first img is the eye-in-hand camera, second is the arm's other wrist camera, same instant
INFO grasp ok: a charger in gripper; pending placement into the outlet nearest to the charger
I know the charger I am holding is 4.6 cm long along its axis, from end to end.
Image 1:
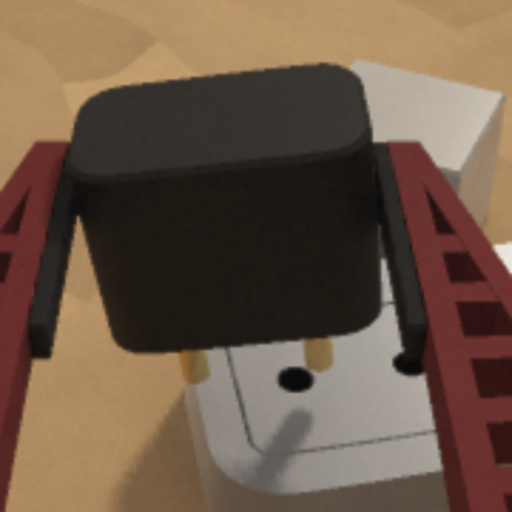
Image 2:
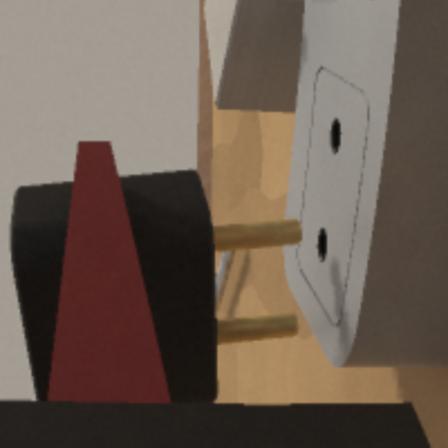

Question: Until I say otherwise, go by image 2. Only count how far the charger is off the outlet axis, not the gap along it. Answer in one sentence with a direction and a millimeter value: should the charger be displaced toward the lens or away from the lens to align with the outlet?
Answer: It should be displaced 4.8 mm toward the lens.
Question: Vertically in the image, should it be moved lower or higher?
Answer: Higher
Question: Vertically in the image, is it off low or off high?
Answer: Low
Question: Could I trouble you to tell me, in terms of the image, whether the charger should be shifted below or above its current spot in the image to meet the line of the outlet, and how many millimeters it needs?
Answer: Above, 14.9 mm
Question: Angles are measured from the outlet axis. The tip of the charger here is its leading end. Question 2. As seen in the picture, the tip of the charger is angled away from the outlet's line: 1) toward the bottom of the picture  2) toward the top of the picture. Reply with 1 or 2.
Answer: 2
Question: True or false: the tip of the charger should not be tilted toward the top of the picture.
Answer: True
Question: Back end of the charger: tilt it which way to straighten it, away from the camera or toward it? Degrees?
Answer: Toward the camera, 3°
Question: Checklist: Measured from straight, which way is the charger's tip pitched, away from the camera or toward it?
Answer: The tip is pitched 3° toward the camera.
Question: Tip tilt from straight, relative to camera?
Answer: 3° toward the camera.
